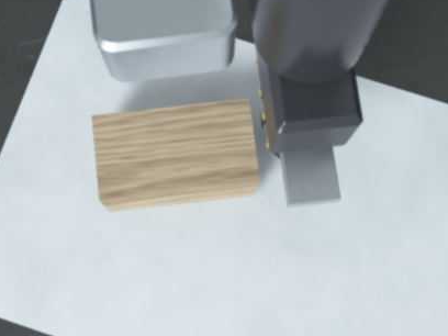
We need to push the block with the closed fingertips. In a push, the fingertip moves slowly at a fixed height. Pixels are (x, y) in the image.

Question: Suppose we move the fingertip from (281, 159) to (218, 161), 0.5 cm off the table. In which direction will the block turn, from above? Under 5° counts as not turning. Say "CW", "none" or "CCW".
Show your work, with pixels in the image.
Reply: In the image, it goes mostly left.
The center of mass is at (176, 157). Projected to the push's height, it's at (177, 162).
The push's line passes through the center of mass.
Pushing left, through the center of mass, slides it with almost no turn.
Answer: none
